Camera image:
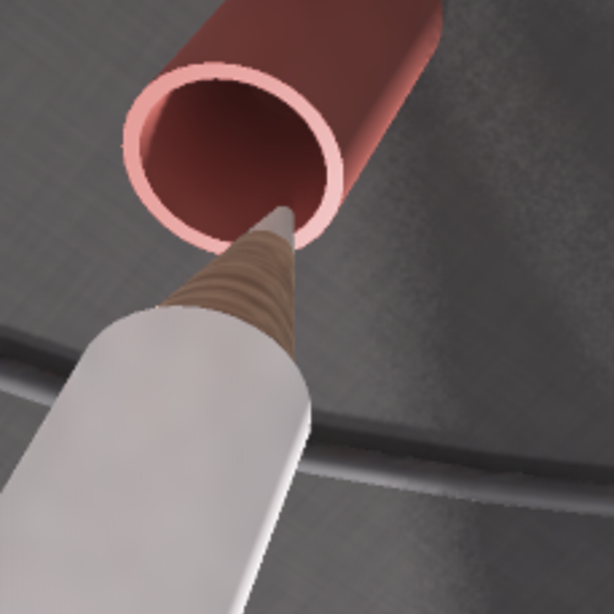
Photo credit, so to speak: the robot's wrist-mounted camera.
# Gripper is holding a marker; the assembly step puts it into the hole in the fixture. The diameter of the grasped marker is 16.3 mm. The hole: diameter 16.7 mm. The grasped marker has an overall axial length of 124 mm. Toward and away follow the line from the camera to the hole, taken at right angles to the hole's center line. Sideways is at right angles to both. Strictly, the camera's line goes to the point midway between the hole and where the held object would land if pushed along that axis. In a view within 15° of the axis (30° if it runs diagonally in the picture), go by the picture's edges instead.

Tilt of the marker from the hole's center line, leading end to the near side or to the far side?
far side
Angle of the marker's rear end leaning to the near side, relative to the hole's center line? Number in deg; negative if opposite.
3
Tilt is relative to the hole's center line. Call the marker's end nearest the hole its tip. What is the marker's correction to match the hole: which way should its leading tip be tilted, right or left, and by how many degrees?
Right, 4 degrees
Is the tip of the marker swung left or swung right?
It's swung left.
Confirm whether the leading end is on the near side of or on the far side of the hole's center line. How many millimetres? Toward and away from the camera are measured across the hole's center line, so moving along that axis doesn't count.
5.7 mm to the near side
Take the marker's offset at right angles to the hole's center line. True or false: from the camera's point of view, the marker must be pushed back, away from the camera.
True
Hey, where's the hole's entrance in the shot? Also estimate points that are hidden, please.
(233, 163)
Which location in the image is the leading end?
(283, 215)
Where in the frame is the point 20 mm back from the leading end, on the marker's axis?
(224, 340)
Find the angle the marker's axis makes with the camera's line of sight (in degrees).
31
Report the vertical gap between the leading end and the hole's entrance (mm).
11.1
